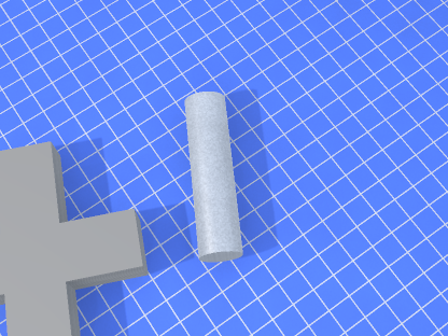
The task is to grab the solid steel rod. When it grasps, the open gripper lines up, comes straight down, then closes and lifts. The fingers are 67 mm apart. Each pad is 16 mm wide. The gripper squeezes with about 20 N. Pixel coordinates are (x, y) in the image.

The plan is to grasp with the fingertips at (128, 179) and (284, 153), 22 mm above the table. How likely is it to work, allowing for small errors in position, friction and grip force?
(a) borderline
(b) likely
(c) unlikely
c
